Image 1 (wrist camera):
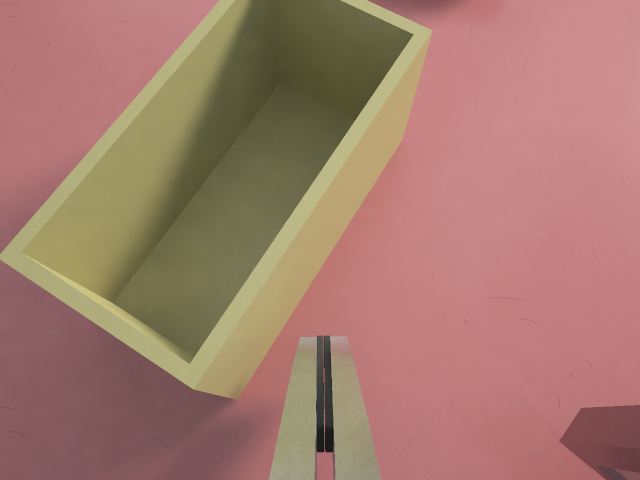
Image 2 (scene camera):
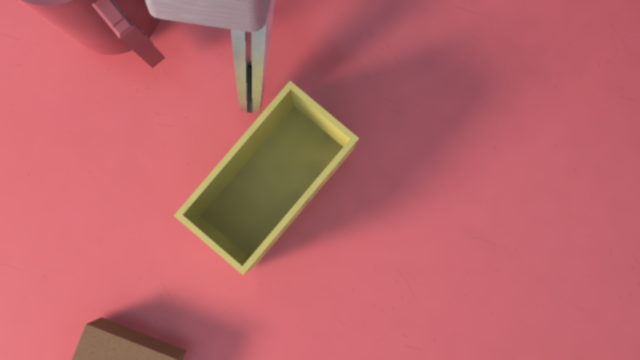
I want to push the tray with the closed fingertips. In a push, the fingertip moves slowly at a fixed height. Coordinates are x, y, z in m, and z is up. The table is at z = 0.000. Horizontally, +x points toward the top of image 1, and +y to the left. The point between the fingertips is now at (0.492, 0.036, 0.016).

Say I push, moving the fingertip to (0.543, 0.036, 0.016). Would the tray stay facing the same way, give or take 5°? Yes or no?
No

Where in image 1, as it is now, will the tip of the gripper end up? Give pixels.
(325, 198)

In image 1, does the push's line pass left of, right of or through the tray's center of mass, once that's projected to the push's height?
Right of it

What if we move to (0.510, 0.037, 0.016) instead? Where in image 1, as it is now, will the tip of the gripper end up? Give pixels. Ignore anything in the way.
(320, 292)

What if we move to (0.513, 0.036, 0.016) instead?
(323, 283)
